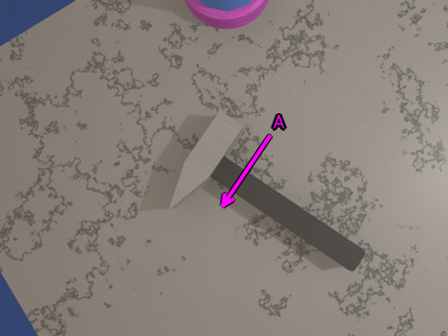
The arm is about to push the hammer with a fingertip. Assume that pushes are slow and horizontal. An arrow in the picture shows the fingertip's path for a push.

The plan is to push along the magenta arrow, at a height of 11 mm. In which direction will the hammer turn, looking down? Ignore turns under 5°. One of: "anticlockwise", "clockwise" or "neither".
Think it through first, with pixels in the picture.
The push goes from [269, 136] to [223, 205].
In the picture, it goes mostly down.
The center of mass is at [216, 161].
The push's line passes right of the center of mass.
Pushing down, right of the center of mass, turns it clockwise.
Answer: clockwise
